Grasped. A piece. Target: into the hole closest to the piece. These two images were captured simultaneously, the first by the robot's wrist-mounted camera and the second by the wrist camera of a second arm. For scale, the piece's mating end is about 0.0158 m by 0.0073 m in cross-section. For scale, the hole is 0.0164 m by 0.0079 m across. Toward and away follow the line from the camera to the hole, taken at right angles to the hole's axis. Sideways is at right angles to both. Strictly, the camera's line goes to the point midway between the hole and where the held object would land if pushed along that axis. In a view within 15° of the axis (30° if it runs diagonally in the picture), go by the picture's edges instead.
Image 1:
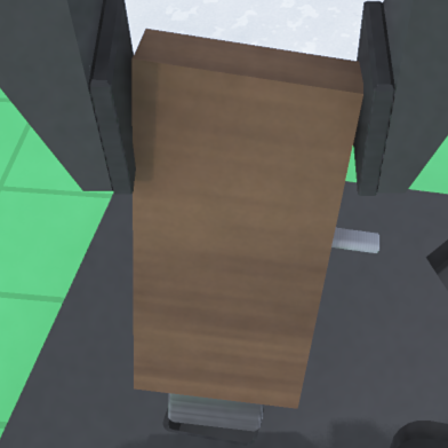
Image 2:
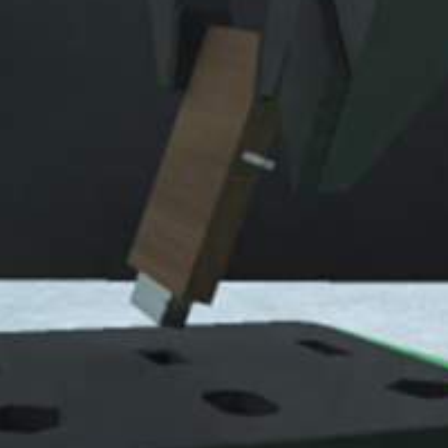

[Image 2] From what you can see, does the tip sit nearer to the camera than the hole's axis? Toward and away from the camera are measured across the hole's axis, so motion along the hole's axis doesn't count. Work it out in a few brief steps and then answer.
Image 2: tip at (155, 316), hole at (163, 355)
Image 1: tip at (216, 410), hole at (213, 414)
Let g be the gap along the axis, d the offset away from image 2's camera, and s the offset to the right in image 2
s ≈ -2.1 mm
In image 2 it looks 9.1 mm out along the axis: 0.98 g + 0.21 d = 9.1
In image 1 it looks 0.6 mm out along the axis: 0.45 g + 0.73 d + 0.51 s = 0.6
Solving: g = 10.1 mm, d = -4.0 mm
Answer: yes
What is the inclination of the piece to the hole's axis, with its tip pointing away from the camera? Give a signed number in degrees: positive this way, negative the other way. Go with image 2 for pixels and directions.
+3
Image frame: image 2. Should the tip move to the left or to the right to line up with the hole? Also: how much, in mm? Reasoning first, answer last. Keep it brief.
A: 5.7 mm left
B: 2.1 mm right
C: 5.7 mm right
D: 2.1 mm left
Tip at (155, 316), hole at (163, 355)
Gap along the axis ≈ 10.2 mm
Pushed straight in, it lands at (154, 359)
Its miss has a component of 8.8 px to the left
Scale that way ≈ 4.28 px/mm
Offset = 8.8 / 4.28 = 2.1 mm
Answer: B
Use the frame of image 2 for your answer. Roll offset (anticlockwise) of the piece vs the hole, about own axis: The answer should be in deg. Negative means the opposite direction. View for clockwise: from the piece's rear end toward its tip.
+10
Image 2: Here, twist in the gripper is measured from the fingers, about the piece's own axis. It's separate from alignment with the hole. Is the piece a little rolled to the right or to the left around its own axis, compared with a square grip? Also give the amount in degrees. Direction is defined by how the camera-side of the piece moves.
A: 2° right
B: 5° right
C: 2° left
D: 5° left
D
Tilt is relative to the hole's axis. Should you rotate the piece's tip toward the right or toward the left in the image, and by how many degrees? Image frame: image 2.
Toward the right, 18°
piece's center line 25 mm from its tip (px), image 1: (226, 306)
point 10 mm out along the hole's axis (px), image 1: (204, 390)
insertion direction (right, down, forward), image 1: [0.05, 0.56, 0.82]
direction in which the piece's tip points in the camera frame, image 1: [-0.15, 0.73, 0.66]
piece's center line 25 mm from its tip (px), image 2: (192, 213)
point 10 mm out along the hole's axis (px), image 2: (164, 314)
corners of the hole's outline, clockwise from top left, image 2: (136, 349), (167, 348), (192, 362), (159, 364)
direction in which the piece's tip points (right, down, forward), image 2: [-0.33, 0.93, 0.18]
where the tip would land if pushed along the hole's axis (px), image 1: (225, 434)
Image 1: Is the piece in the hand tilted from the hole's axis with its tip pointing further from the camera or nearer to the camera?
nearer
